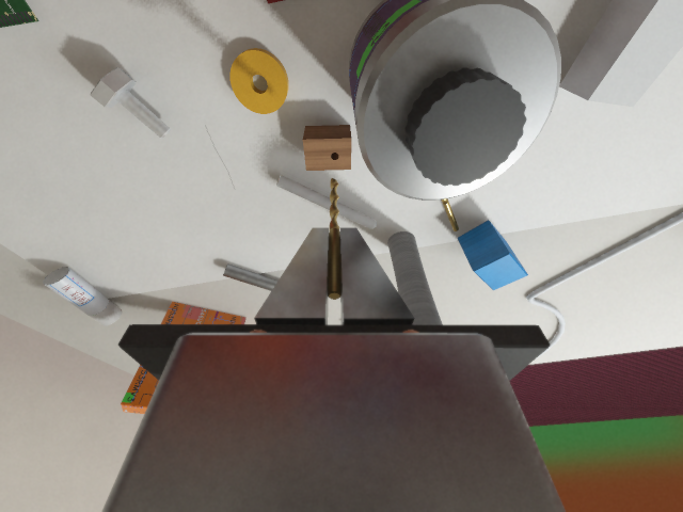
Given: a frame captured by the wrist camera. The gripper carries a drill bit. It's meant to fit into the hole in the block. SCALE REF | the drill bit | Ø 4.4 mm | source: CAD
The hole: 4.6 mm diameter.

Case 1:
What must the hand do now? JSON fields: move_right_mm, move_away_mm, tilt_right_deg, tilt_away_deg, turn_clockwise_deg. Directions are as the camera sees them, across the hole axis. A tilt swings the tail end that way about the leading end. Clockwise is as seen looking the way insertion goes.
{"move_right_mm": 0.1, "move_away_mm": 0.3, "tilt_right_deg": 0, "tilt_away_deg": 0, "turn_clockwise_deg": 0}
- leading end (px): (334, 181)
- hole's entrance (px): (334, 156)
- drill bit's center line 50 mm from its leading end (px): (334, 252)
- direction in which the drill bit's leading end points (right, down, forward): [0.00, -0.70, 0.72]
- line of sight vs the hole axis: 26 deg
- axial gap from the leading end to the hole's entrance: 27 mm
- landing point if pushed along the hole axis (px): (334, 155)
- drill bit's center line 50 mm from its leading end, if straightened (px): (334, 252)
